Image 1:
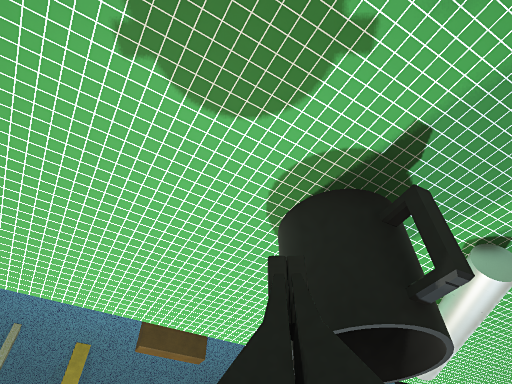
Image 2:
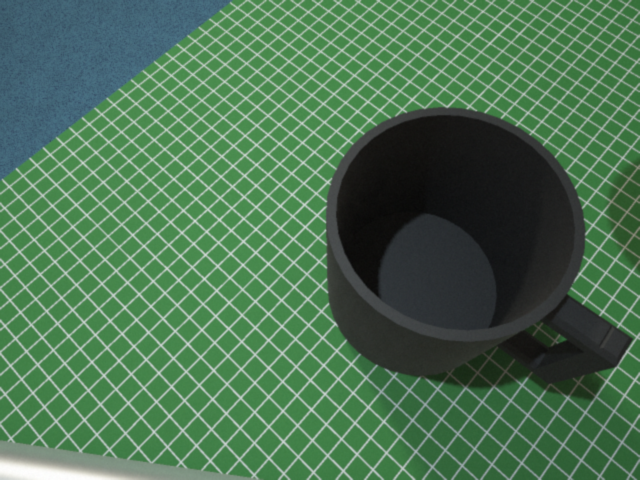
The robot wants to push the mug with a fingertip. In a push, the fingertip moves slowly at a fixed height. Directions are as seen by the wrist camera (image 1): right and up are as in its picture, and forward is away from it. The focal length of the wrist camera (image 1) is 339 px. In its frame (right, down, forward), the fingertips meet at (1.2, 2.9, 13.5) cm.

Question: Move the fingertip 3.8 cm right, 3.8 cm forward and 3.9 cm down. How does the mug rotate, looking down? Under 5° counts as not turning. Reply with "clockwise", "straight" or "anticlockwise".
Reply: straight

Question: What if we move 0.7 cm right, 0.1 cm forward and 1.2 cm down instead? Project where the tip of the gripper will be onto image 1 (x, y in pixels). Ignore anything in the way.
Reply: (302, 295)

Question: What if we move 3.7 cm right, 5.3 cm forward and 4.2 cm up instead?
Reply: (343, 168)

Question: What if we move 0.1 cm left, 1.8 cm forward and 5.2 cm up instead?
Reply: (280, 141)

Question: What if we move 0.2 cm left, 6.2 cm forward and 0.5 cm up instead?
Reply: (272, 233)

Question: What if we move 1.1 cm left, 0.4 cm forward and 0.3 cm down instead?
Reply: (258, 268)

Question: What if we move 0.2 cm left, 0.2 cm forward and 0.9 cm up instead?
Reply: (279, 242)

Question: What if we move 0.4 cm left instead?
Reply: (275, 265)

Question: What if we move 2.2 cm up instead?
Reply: (284, 210)
